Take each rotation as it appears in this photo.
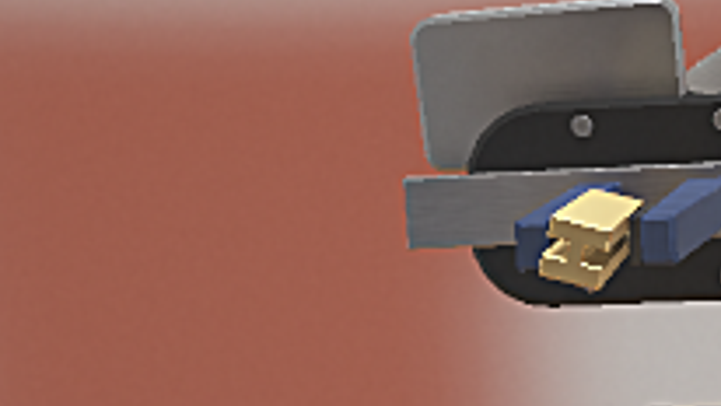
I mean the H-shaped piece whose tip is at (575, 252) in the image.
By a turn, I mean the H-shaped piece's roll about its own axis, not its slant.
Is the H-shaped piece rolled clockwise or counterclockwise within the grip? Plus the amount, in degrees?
Clockwise, 17°
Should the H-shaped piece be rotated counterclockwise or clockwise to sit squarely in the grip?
Counterclockwise
